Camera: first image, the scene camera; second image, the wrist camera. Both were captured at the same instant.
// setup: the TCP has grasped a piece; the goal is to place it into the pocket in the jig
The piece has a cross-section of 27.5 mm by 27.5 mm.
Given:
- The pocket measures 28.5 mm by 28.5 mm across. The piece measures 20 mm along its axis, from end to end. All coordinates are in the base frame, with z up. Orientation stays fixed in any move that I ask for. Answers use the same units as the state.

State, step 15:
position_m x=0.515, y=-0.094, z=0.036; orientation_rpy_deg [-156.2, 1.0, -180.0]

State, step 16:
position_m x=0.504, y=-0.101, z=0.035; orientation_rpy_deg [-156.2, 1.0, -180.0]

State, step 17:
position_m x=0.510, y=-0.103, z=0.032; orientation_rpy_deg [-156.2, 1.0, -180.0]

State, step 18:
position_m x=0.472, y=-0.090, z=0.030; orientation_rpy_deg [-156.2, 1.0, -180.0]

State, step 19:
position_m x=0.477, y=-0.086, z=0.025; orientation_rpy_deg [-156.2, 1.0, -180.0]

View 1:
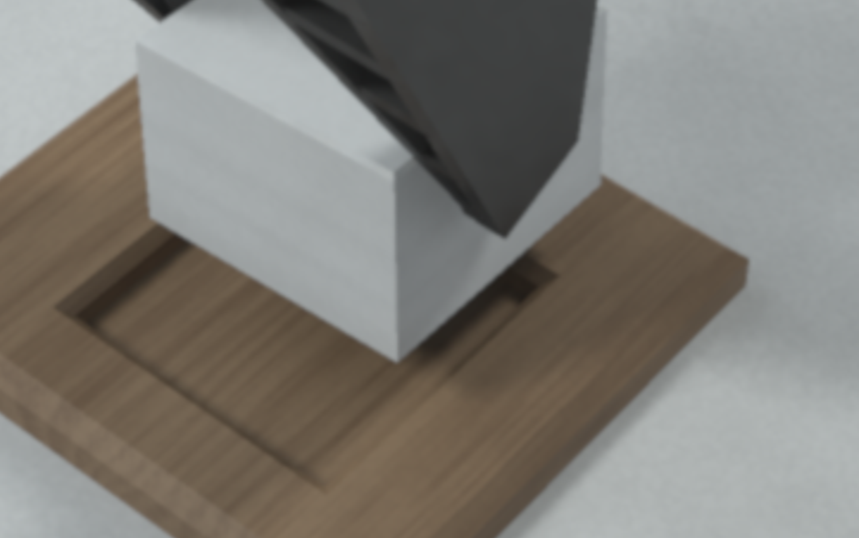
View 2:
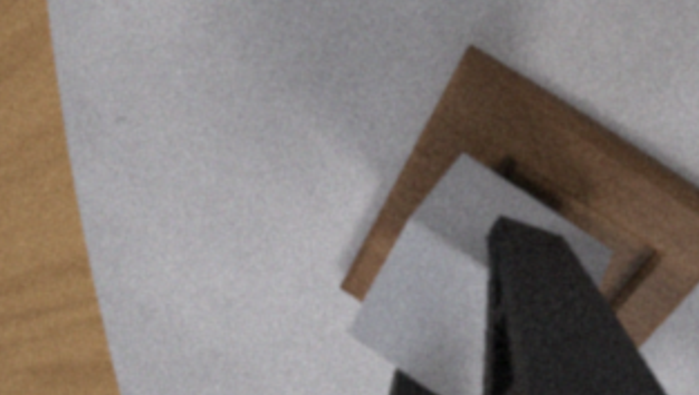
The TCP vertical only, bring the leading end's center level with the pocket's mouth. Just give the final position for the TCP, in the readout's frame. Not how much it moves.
x=0.477, y=-0.086, z=0.019
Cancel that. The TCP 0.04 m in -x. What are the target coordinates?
x=0.437, y=-0.086, z=0.025
